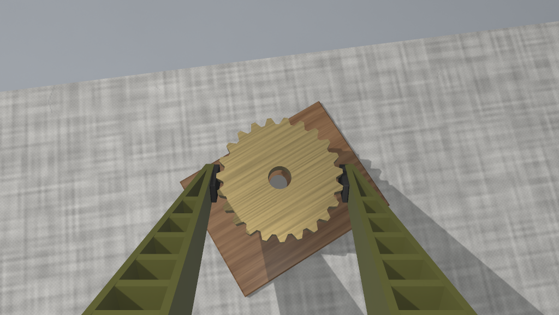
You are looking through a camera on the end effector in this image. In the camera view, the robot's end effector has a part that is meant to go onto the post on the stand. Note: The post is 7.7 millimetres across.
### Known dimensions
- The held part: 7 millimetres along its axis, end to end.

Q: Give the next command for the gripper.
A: It's lined up and straight, so guide it straight on.
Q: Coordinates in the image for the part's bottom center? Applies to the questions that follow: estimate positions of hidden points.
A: (279, 181)
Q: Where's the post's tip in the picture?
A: (278, 183)
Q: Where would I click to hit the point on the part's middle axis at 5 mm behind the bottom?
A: (279, 178)
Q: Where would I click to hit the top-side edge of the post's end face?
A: (278, 175)
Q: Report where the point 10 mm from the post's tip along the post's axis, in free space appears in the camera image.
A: (278, 178)
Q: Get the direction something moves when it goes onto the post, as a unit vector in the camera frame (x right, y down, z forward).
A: [0.00, 0.26, 0.97]
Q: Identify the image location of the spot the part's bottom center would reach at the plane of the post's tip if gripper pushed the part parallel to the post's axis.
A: (279, 184)
